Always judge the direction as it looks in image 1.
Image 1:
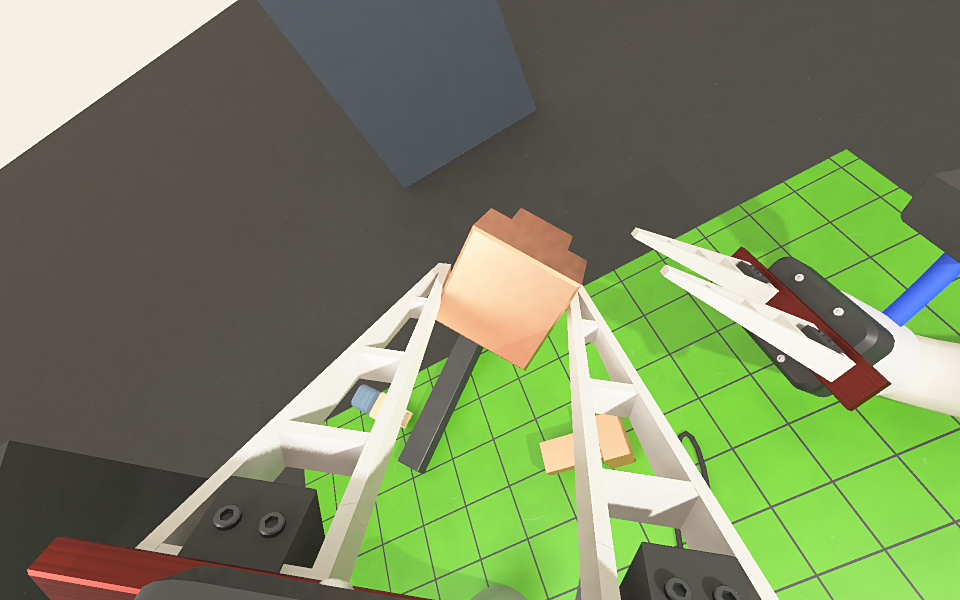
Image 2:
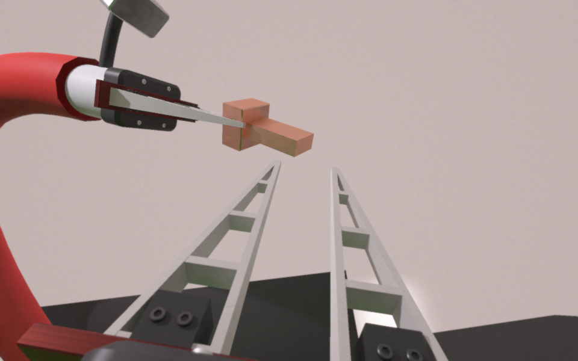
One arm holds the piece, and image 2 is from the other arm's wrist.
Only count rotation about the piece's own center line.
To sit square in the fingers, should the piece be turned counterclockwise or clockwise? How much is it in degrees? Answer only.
19 degrees counterclockwise
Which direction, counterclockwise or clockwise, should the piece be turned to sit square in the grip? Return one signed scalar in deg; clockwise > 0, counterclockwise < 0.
-19
